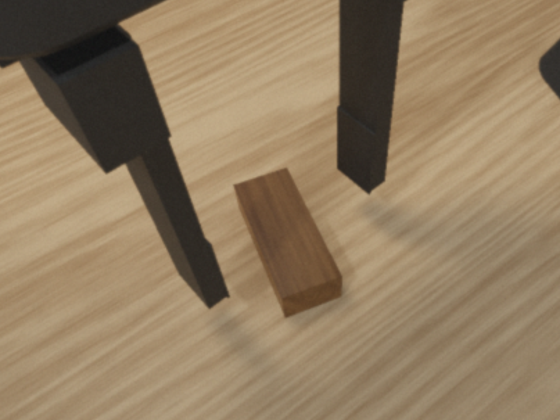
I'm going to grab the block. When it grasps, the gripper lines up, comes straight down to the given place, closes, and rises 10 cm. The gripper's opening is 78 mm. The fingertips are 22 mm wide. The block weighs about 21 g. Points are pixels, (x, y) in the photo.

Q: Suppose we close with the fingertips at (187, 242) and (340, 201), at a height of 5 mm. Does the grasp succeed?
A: Yes.
